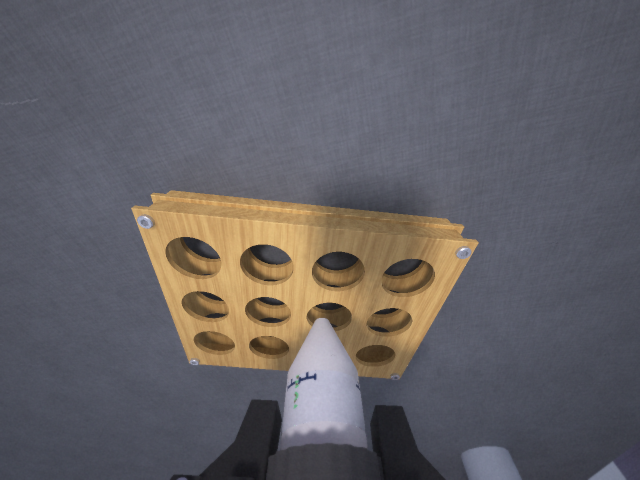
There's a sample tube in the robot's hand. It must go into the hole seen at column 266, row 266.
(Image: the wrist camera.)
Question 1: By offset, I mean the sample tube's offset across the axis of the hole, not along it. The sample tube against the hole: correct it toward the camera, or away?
toward the camera
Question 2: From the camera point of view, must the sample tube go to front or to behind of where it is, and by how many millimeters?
To front, 8.7 mm
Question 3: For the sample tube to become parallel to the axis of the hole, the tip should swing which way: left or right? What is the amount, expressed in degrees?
right, 2 degrees
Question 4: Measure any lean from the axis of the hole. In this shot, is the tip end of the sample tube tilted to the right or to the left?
It's tilted to the left.
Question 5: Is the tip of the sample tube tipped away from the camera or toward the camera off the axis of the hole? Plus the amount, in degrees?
0 degrees
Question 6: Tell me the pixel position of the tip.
(321, 322)
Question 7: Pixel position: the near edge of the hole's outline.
(268, 244)
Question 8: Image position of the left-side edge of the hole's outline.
(239, 262)
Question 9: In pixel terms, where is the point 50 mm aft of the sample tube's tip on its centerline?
(324, 469)
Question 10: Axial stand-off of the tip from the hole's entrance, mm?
22.8 mm
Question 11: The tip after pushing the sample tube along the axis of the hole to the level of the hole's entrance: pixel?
(322, 286)
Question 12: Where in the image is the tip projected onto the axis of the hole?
(256, 301)
